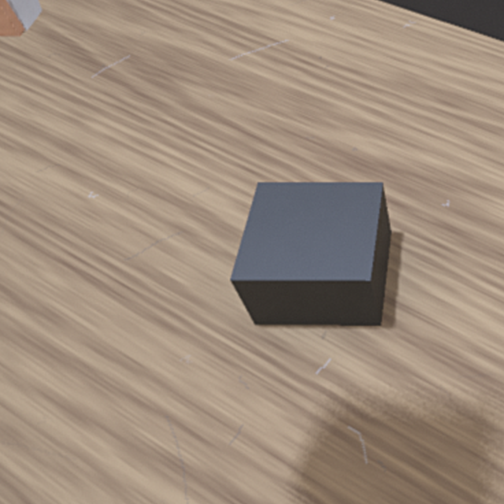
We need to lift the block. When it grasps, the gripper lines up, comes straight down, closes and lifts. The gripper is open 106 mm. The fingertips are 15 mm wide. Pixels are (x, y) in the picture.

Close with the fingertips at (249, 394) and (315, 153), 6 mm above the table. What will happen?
It's held firmly, and lifts cleanly.
